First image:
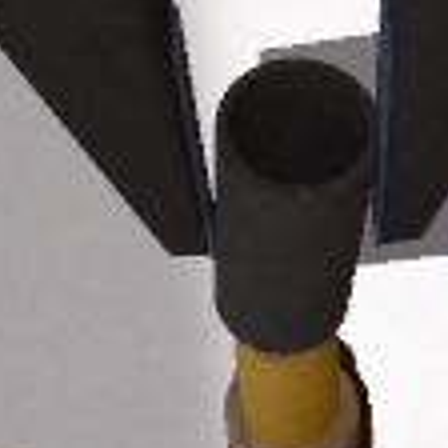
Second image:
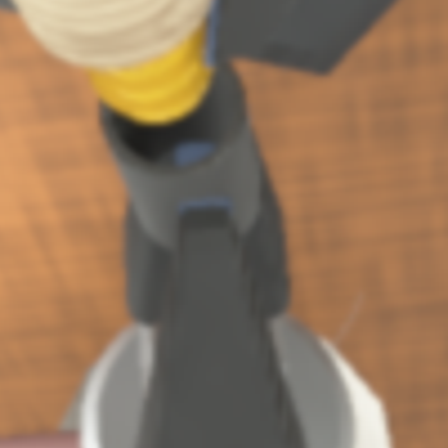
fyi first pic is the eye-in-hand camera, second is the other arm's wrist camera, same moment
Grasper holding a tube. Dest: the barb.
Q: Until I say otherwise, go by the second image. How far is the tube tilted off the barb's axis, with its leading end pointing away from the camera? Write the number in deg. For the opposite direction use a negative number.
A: -6
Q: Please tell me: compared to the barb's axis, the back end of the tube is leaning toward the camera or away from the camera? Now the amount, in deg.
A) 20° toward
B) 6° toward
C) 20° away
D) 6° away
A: D
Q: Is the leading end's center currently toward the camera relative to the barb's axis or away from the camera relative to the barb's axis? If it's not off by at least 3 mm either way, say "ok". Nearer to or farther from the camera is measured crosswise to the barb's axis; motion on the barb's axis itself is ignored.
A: ok
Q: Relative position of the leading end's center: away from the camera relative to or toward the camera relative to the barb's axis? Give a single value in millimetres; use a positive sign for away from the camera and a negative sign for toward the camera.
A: 0.0
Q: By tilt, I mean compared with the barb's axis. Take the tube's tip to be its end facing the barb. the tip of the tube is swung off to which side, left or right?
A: right
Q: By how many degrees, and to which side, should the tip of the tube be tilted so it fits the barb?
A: 2° to the left
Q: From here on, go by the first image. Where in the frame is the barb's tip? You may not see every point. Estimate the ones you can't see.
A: (284, 328)
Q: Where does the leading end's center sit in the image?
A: (282, 294)
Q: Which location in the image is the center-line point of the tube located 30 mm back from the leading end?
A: (295, 155)
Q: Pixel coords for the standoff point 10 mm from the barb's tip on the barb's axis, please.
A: (281, 285)
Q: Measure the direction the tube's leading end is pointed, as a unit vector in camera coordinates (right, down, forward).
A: [-0.06, 0.43, 0.90]
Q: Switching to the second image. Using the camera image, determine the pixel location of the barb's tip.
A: (159, 74)
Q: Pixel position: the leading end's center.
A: (171, 105)
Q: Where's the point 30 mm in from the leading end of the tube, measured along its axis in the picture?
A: (194, 182)
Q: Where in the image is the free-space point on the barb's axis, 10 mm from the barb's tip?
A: (175, 112)
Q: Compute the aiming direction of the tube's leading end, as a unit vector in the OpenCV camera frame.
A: [-0.17, -0.30, -0.94]
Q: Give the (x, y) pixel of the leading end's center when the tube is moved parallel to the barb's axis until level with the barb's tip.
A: (158, 74)
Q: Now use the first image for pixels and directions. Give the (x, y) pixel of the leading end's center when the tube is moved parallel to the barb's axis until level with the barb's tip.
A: (284, 328)
